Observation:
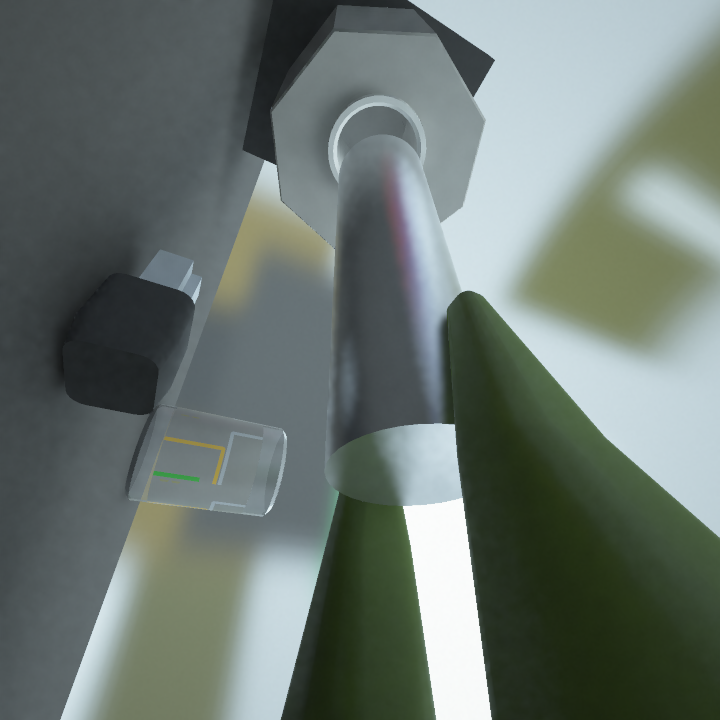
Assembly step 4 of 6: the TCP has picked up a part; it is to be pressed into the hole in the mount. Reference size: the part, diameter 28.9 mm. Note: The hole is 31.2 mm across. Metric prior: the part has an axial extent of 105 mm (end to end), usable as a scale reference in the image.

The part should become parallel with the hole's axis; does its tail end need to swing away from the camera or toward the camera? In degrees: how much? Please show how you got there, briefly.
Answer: If it were straight, the part would be seen about 23° from end-on
It's seen about 23° from end-on
Its tail end leans 23 - 23 = 0°
=> 0 deg

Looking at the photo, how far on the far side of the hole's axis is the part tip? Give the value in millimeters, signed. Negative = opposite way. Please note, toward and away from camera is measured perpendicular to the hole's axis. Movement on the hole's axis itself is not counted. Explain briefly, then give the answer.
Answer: Leading end at (380, 181), hole at (377, 154)
Gap along the axis ≈ 24.6 mm
Pushed straight in, it lands at (377, 154)
Its miss has a component of 0.1 px toward the camera
Scale that way ≈ 2.77 px/mm
Offset = 0.1 / 2.77 = 0.0 mm
=> 0.0

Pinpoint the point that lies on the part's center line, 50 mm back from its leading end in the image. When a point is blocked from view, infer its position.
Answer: (391, 266)

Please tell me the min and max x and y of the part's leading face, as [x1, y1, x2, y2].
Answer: [338, 134, 422, 221]

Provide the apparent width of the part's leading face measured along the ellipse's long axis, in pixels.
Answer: 88 px

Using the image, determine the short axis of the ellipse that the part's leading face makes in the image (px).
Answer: 83 px

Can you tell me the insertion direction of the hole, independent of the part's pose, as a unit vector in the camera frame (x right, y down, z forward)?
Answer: [-0.02, -0.75, 0.66]

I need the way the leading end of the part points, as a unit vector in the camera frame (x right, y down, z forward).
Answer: [-0.02, -0.75, 0.66]

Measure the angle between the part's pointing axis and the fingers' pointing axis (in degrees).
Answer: 1 deg

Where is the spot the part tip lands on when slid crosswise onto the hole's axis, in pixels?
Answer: (380, 181)

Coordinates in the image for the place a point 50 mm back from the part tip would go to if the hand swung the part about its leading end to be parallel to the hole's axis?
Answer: (392, 266)
